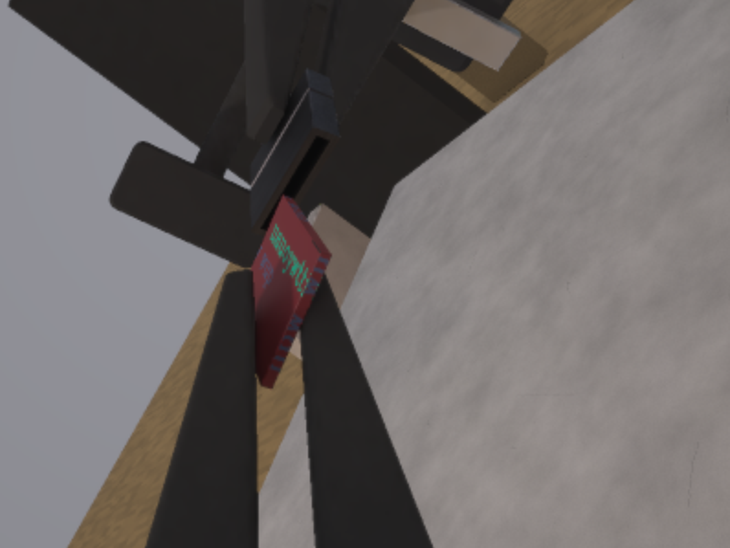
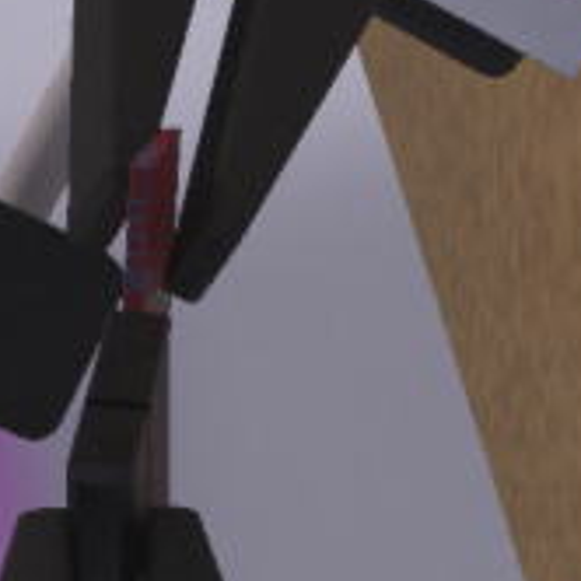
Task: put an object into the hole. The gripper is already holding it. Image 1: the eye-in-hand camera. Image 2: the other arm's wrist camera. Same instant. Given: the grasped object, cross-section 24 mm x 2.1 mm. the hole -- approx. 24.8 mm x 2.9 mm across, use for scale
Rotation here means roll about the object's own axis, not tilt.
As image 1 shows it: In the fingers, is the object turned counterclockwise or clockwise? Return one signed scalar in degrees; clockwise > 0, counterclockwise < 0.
26

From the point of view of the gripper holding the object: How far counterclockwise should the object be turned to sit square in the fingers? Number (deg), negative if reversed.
26

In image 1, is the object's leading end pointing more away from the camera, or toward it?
away
